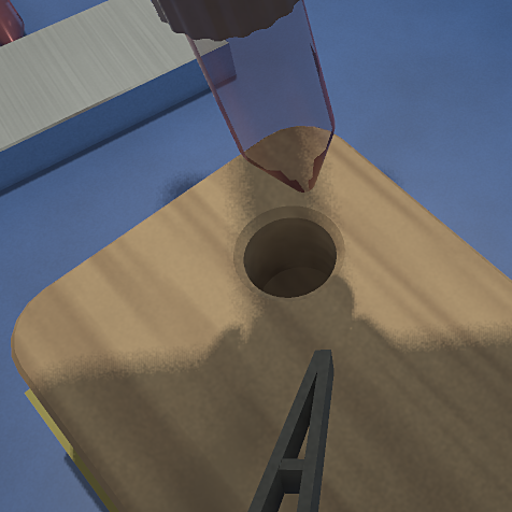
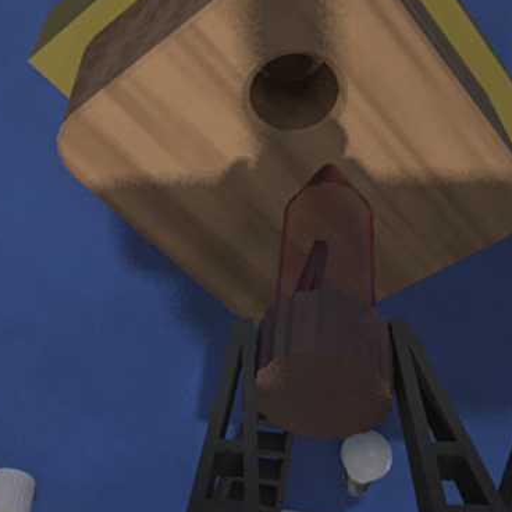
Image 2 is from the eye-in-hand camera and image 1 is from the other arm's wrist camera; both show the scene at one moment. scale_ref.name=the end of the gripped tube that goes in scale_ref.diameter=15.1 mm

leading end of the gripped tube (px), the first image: (304,183)
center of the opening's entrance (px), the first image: (289,251)
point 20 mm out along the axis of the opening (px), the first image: (277,192)
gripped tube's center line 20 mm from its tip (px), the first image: (274,100)
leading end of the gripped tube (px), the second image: (329,171)
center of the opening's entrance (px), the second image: (294,97)
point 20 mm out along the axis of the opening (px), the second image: (301,153)
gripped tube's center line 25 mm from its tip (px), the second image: (326,264)
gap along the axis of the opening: 24.1 mm
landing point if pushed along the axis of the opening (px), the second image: (318,103)
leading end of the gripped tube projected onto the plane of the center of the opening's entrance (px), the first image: (314,256)
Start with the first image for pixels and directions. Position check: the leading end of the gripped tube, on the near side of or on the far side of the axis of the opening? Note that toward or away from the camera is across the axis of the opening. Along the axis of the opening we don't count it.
near side
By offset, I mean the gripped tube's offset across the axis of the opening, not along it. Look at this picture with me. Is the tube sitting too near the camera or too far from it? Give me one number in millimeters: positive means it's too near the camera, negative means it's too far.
+2.0 mm
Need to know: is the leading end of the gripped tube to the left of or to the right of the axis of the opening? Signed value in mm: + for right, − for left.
4.8
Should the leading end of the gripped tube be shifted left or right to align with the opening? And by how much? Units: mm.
4.8 mm left
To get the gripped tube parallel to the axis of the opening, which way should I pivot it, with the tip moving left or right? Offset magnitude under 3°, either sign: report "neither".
left
